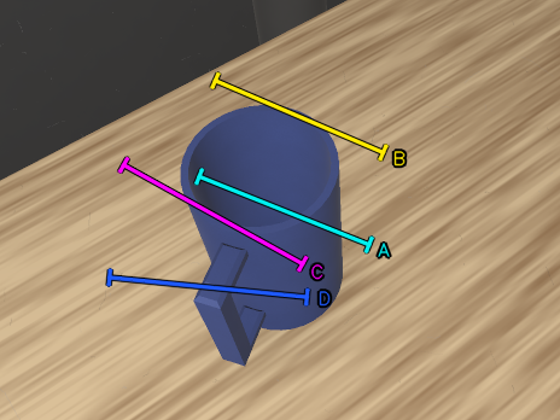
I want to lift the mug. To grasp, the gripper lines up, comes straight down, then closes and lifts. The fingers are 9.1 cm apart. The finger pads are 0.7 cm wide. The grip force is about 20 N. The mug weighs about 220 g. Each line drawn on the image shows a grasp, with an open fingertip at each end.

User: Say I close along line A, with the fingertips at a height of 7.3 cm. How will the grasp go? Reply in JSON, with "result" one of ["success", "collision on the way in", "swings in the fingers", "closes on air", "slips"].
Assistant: {"result": "success"}
